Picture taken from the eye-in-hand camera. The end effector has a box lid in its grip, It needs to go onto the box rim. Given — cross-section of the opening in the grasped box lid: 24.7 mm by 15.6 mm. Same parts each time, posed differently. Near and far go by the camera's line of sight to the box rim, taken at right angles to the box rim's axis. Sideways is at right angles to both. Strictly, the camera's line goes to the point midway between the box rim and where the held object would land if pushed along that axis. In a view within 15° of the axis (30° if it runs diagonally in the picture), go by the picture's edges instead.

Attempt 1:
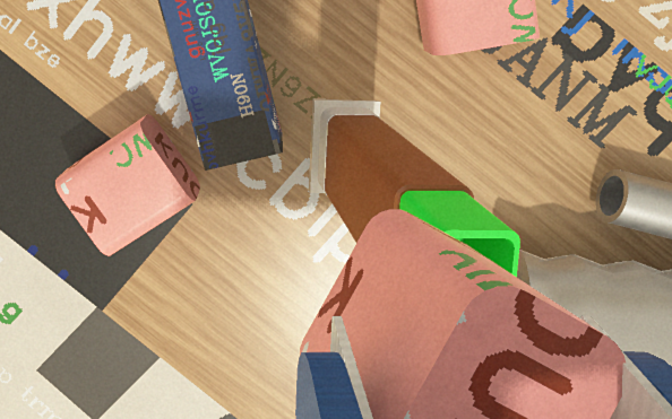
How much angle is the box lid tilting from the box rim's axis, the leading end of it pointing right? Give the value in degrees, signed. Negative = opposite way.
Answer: -6
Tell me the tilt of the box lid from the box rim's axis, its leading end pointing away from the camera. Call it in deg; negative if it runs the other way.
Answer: 4
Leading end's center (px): [389, 310]
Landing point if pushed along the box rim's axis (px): [369, 276]
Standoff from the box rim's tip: 11.1 mm

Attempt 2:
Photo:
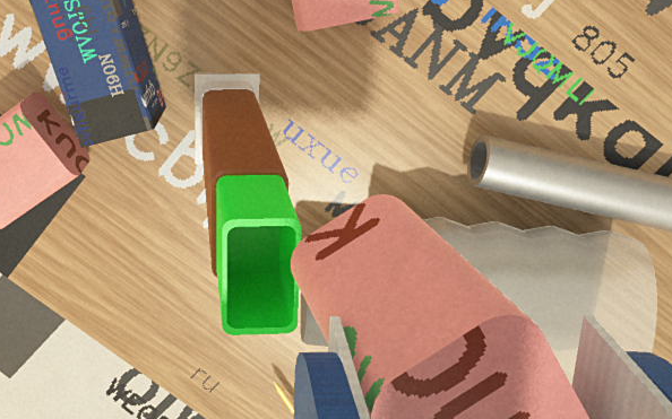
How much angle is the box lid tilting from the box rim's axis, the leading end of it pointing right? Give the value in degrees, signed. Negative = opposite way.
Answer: -6
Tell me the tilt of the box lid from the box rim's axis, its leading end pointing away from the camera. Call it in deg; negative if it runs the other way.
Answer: 1
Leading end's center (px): [380, 291]
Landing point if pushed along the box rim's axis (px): [348, 230]
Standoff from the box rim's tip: 19.0 mm

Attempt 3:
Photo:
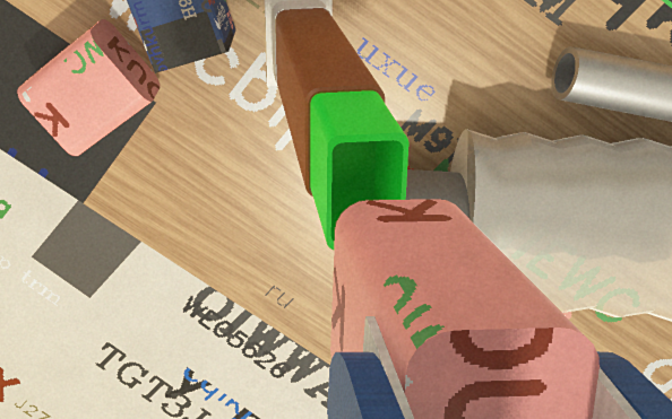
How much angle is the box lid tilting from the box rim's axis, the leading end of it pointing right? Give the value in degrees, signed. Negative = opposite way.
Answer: -5
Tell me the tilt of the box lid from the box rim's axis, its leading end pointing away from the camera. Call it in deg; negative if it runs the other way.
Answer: 6
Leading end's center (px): [396, 288]
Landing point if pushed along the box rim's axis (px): [366, 215]
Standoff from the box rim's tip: 20.1 mm

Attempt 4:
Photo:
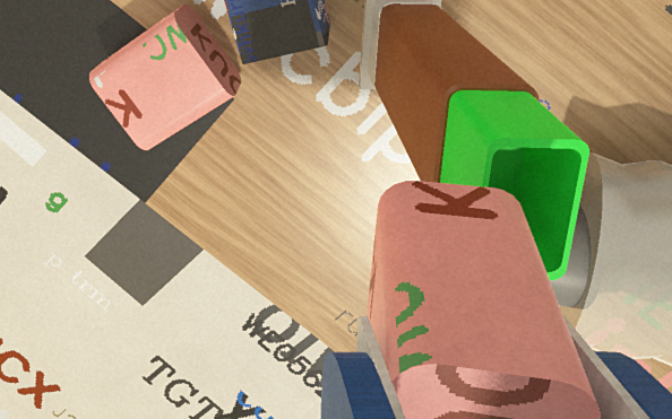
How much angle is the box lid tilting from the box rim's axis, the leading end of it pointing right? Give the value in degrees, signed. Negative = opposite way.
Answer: 9
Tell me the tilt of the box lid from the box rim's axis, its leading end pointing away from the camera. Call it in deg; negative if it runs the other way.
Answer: -1
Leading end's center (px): [440, 265]
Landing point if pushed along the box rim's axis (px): [435, 253]
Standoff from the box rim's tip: 2.9 mm
